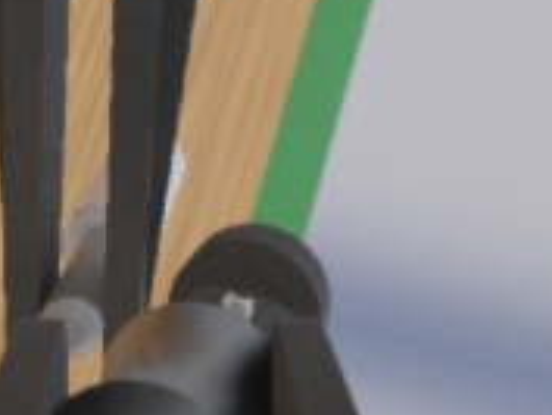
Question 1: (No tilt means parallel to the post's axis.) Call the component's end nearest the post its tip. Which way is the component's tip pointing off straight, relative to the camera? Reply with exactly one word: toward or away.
toward
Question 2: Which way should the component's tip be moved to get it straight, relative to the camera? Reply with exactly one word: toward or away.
away
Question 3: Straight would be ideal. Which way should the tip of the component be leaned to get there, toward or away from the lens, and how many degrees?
Away from the lens, 3°
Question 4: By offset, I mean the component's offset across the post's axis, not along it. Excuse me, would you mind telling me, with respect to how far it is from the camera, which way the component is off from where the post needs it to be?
Too near the camera
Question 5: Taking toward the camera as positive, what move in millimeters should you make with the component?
-12.5 mm
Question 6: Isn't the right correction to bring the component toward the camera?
No
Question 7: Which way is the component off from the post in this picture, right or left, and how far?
Right, 22.2 mm
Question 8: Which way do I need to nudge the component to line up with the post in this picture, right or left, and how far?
Left, 22.2 mm
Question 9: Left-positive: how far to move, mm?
22.2 mm
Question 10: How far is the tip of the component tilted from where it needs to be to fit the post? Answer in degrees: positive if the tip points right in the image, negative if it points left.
+9°
